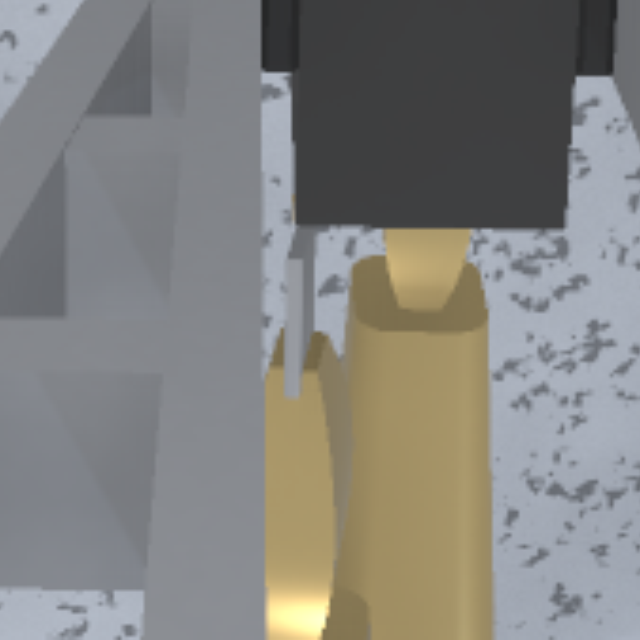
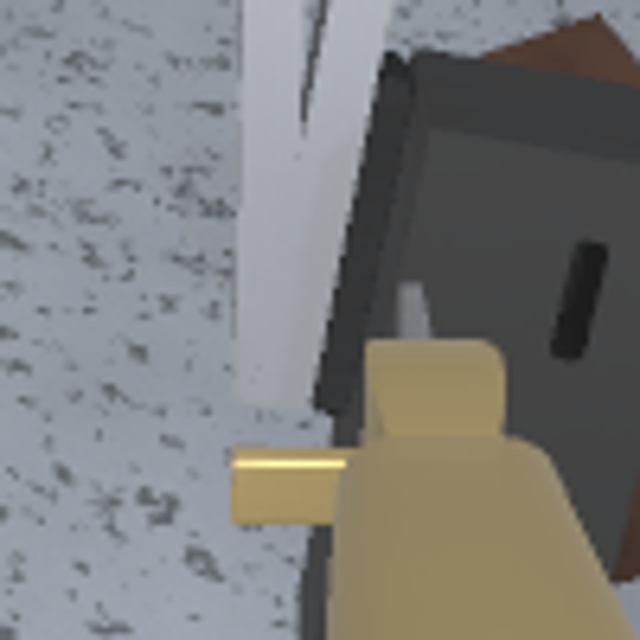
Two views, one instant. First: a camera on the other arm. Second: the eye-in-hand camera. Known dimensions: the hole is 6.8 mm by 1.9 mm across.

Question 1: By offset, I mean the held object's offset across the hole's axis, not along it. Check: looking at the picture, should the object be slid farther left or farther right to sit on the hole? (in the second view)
Farther right
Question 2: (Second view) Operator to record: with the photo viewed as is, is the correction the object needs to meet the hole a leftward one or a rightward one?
Rightward
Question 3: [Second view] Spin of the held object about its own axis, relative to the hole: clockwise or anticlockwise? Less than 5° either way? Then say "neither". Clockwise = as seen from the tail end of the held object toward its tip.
anticlockwise
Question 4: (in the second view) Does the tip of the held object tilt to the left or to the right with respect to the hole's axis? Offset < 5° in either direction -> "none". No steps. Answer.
none
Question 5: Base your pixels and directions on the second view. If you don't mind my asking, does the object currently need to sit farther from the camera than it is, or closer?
farther
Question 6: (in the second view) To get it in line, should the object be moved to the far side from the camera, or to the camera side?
To the far side from the camera, 2 mm.
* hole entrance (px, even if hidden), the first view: [455, 162]
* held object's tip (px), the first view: [301, 236]
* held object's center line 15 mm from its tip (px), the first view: [296, 449]
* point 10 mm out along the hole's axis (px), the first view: [448, 308]
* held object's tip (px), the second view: [409, 337]
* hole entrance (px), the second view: [579, 301]
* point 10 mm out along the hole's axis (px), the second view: [598, 368]
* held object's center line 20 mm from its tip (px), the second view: [433, 475]
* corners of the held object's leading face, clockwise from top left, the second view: [401, 282], [422, 282], [417, 392], [397, 391]
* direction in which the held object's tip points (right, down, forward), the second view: [0.01, -0.36, 0.93]
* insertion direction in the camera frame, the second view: [0.01, -0.40, 0.92]
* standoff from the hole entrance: 6 mm
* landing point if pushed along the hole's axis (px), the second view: [404, 297]
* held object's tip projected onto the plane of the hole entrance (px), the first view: [303, 148]
